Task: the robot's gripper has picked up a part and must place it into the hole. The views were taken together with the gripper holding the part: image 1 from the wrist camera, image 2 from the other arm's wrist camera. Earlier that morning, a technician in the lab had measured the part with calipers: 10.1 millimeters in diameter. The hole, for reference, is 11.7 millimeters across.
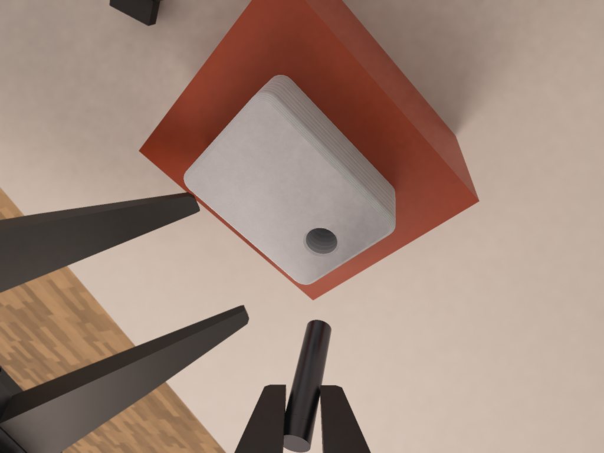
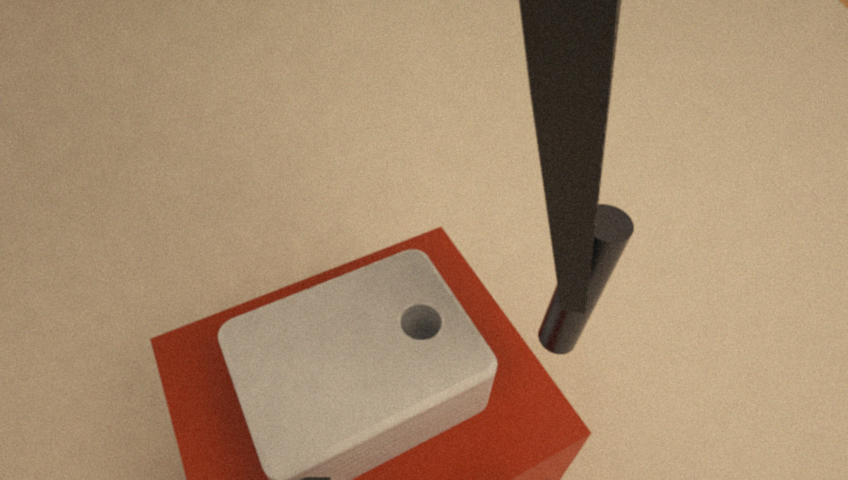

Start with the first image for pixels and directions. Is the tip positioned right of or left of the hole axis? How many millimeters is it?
right, 6.2 mm
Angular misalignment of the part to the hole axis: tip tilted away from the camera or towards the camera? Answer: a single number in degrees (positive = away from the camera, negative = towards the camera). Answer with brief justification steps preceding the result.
If it were straight, the part would be seen about 50° from end-on
It's seen about 51° from end-on
Its back end leans 51 - 50 = 1° away from the camera, so its tip points towards the camera
Answer: -1
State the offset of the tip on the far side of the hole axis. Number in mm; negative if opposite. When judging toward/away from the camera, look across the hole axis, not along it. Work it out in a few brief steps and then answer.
The first image: tip at (319, 328), hole at (321, 242)
The second image: tip at (557, 337), hole at (421, 320)
Let g be the gap along the axis, d the offset away from the first image's camera, and s the offset to the right in the first image
s ≈ 6.2 mm
In the first image it looks 33.5 mm out along the axis: 0.61 g + 0.79 d - 0.03 s = 33.5
In the second image it looks -2.9 mm out along the axis: 0.53 g - 0.34 d + 0.78 s = -2.9
Solving: g = 8.5 mm, d = 36.1 mm
Answer: 36.1
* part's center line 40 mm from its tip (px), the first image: (298, 426)
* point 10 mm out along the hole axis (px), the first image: (316, 259)
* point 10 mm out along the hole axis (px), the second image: (421, 300)
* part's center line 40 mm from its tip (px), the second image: (600, 240)
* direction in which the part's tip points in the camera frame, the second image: [-0.04, 0.62, 0.78]
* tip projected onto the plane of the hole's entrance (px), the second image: (550, 352)
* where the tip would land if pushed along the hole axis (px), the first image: (322, 313)
